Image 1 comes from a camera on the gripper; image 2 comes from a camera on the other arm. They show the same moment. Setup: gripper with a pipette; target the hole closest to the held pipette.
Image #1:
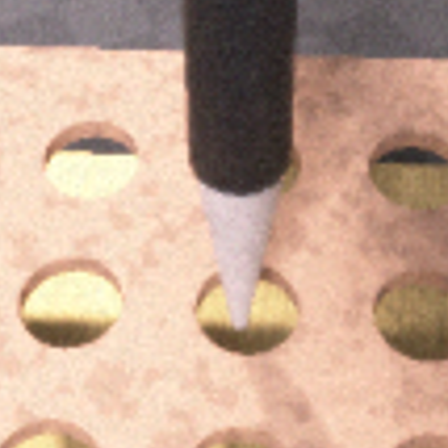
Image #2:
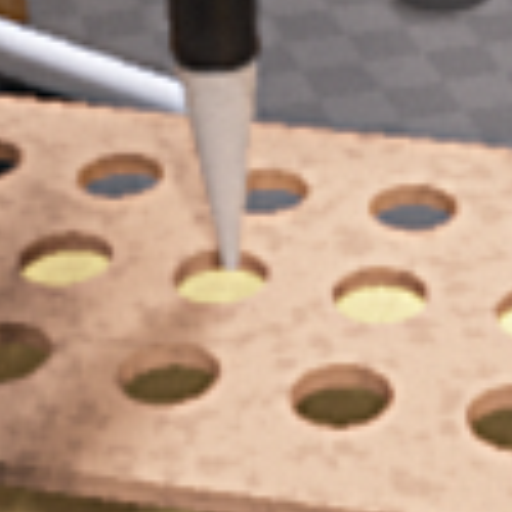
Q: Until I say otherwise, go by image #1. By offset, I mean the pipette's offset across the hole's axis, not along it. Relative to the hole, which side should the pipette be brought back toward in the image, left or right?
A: Right

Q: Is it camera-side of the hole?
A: Yes.

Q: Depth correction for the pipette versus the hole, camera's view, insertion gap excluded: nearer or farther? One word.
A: farther

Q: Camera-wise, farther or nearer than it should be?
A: Nearer
